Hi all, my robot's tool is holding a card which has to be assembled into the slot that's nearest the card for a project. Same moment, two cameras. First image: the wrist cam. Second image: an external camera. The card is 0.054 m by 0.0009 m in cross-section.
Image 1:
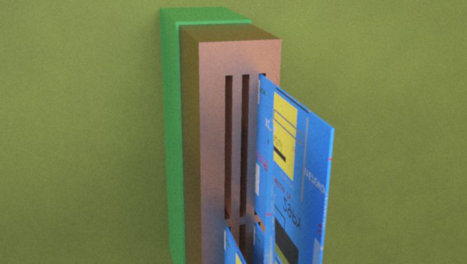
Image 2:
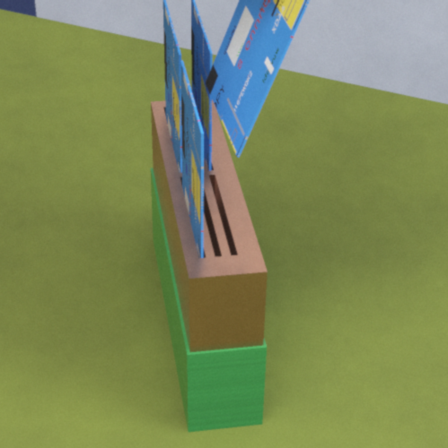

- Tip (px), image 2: x=221, y=118
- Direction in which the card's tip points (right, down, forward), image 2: [-0.37, 0.75, 0.54]
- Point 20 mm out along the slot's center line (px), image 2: x=223, y=168
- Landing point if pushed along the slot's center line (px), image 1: x=231, y=150
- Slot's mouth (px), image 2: x=222, y=212
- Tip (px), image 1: x=273, y=208
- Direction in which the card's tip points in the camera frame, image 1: [0.07, -0.37, 0.93]
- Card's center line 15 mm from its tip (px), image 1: x=272, y=240
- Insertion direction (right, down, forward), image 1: [-0.30, -0.35, 0.89]
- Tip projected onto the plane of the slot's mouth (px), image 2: x=219, y=213
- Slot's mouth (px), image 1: x=228, y=151
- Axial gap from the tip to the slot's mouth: 41.4 mm
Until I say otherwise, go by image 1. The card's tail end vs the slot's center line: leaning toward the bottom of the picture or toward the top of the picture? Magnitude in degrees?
0 deg
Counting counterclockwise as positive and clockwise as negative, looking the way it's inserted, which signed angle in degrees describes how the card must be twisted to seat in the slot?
-3°
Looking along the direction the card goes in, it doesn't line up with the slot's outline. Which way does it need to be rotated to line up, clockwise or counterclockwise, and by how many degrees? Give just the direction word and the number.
clockwise 3
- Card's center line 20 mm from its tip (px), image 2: x=242, y=69
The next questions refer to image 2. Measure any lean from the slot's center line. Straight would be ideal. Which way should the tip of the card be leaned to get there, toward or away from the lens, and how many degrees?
Away from the lens, 5°
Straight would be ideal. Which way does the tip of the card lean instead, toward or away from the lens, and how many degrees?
Toward the lens, 5°
